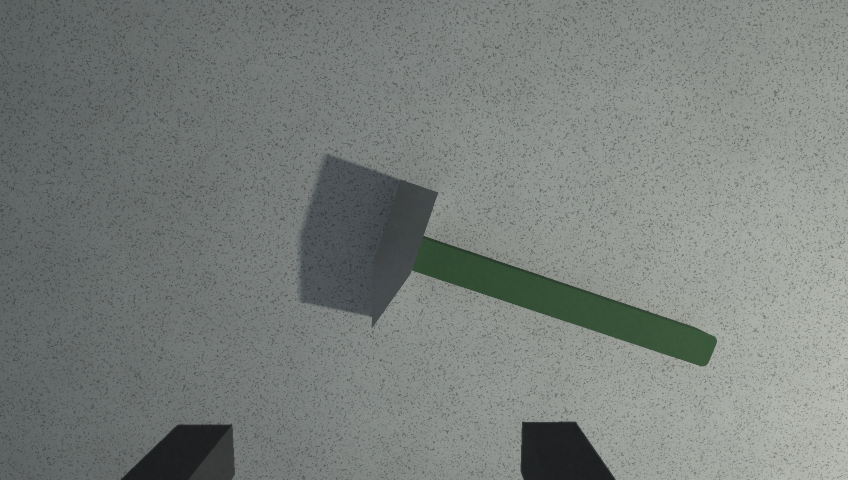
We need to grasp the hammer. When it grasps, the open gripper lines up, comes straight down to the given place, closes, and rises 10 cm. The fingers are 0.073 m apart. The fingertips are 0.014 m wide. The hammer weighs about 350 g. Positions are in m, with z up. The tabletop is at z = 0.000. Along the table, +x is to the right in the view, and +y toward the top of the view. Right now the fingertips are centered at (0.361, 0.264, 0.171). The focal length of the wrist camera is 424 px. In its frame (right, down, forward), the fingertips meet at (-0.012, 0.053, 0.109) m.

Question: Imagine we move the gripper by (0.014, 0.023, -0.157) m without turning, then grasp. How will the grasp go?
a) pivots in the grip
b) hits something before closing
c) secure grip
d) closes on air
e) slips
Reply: b

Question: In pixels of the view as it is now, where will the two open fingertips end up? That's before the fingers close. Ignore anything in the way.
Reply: (364, 260) and (481, 259)

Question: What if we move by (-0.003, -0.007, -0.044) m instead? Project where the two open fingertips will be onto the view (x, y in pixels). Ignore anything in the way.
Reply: (281, 391) and (483, 390)

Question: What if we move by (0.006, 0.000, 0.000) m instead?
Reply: (258, 446) and (542, 444)

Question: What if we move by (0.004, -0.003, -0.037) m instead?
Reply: (293, 389) and (505, 388)
